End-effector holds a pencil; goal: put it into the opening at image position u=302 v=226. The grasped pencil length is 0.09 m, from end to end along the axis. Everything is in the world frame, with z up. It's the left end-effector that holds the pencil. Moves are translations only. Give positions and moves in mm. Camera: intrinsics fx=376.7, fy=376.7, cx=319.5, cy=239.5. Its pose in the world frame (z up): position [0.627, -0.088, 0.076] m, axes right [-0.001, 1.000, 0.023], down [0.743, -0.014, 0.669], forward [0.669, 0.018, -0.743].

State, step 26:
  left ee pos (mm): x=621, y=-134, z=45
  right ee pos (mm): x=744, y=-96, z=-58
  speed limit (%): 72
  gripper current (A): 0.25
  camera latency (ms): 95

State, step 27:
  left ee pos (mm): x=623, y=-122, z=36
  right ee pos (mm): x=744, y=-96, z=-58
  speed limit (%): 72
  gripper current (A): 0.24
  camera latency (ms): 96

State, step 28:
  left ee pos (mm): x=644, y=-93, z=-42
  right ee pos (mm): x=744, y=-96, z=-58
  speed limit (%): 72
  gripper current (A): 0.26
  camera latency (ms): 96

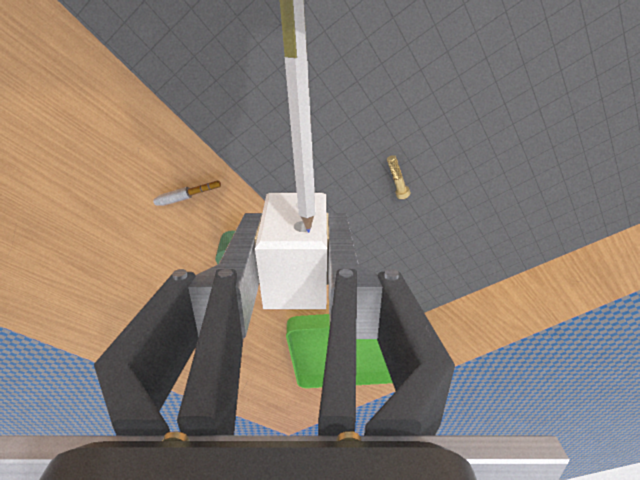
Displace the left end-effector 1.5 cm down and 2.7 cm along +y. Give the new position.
x=644, y=-66, z=-57
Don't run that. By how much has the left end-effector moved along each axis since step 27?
x=21, y=29, z=-78
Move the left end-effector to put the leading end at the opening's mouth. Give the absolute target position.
x=646, y=-95, z=-48
